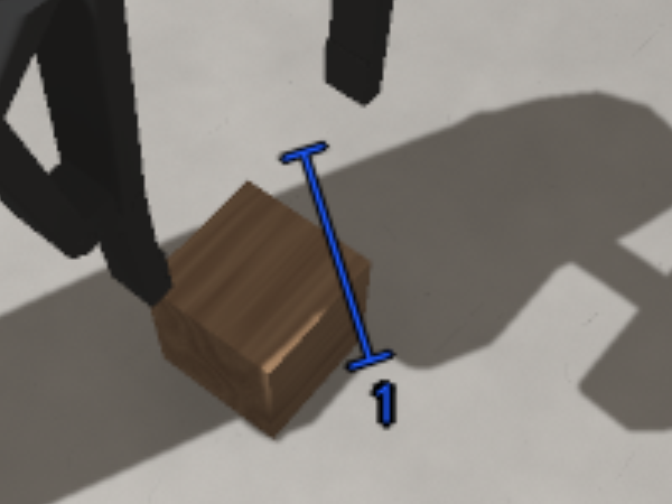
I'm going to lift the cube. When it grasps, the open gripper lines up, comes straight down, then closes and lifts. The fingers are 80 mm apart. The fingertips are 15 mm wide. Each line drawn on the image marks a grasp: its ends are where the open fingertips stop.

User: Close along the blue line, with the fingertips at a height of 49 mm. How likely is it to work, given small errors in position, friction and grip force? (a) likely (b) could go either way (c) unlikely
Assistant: c
